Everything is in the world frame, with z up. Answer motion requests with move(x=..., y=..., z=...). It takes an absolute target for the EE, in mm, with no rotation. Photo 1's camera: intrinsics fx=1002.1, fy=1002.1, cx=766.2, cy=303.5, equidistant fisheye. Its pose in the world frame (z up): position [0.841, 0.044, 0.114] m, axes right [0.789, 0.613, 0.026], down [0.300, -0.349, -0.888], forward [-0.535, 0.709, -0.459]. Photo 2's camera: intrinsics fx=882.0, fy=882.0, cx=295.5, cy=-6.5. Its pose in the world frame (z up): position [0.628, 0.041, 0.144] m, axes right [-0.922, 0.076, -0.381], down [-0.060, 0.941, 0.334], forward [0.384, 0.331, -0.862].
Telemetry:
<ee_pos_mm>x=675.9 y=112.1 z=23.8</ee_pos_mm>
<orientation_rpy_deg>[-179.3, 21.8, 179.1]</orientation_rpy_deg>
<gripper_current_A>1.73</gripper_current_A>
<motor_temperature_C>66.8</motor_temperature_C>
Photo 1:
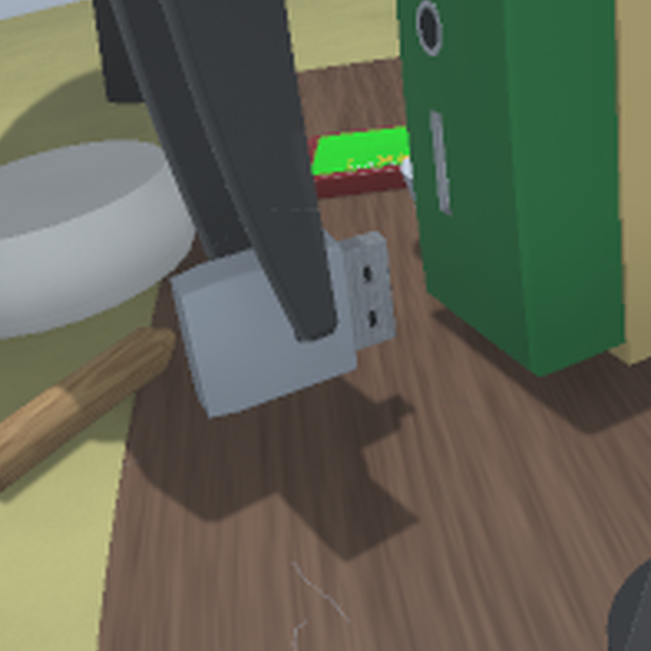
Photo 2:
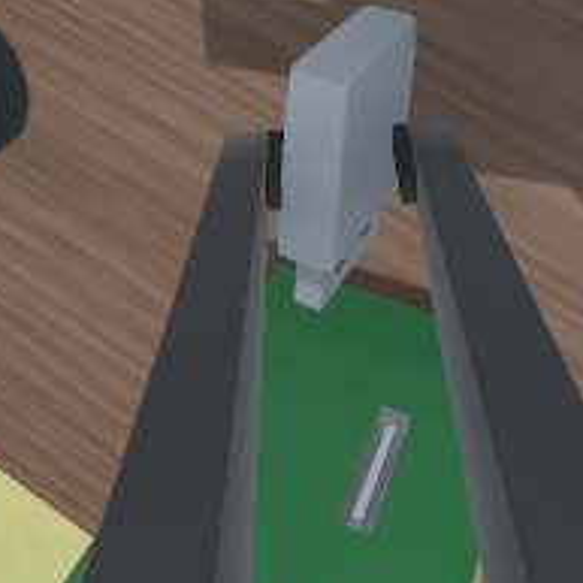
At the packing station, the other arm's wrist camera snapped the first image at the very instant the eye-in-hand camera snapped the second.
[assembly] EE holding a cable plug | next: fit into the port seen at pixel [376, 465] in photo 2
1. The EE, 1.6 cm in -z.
move(x=675.9, y=112.1, z=7.8)
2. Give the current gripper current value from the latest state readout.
1.73 A
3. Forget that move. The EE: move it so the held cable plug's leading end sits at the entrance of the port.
move(x=664.9, y=135.7, z=40.6)
